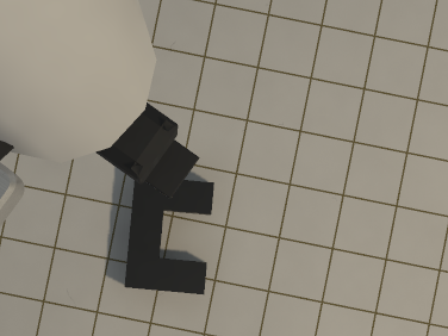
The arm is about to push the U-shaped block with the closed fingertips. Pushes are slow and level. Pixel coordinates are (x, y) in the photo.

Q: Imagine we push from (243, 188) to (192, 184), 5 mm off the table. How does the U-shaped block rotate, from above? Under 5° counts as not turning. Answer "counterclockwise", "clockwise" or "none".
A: counterclockwise
